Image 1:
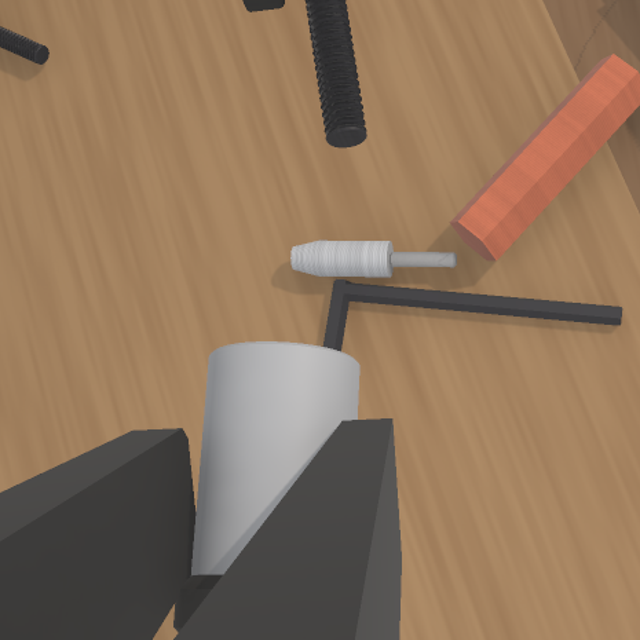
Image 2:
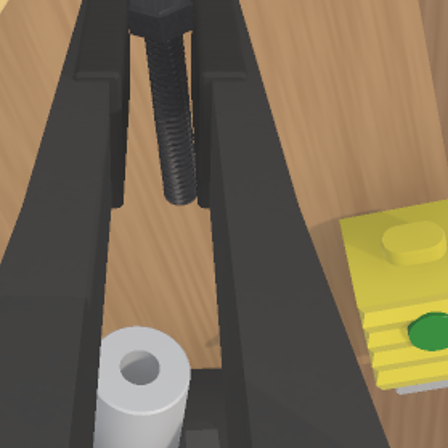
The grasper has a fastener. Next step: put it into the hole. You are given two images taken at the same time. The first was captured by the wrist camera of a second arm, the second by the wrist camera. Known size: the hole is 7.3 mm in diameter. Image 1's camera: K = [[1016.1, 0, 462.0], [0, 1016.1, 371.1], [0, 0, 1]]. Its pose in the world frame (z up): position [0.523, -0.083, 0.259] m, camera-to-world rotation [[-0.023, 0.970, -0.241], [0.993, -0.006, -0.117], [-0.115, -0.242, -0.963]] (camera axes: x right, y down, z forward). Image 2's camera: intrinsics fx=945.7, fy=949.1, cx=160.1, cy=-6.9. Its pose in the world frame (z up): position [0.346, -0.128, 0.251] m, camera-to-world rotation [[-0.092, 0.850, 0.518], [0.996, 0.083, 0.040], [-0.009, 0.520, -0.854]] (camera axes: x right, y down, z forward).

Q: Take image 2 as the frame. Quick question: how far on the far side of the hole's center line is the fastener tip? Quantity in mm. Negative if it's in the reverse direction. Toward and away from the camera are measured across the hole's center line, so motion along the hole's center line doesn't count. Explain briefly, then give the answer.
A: Image 2: tip at [181, 193], hole at [139, 367]
Image 1: tip at [346, 139], hole at [285, 360]
Let g be the gap along the axis, d the offset away from image 2's camera, and s the offset to the right in image 2
s ≈ 3.2 mm
In image 2 it looks 28.0 mm out along the axis: 0.6 g + 0.8 d - 0.01 s = 28.0
In image 1 it looks 31.4 mm out along the axis: 0.97 g - 0.22 d + 0.09 s = 31.4
Solving: g = 34.2 mm, d = 9.4 mm
So: +9.4
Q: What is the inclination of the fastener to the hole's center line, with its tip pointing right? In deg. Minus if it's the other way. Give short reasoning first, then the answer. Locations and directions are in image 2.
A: Tip at [181, 193]
30 mm back along its center line: [165, 55]
If it were straight, that would be at [201, 49]
The difference has a component of 34.5 px left
At about 6.56 px/mm, that's 34.5 / 6.56 = 5.3 mm
Its rear end leans asin(5.3 / 30) = 10° that way, so its tip points right
So: +10
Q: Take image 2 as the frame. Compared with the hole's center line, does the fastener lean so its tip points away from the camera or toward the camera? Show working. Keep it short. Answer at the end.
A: If it were straight, the fastener would be seen about 47° from end-on
It's seen about 43° from end-on
Its rear end leans 47 - 43 = 4° toward the camera, so its tip points away from the camera
So: Away
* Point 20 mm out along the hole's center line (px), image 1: [295, 209]
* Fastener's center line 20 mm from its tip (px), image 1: [327, 11]
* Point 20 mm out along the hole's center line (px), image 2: [149, 291]
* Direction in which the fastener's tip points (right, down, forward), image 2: [0.09, 0.82, 0.57]
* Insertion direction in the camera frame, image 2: [-0.09, 0.85, 0.53]
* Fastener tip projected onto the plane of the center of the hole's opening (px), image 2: [162, 327]
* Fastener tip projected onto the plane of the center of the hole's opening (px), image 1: [334, 376]
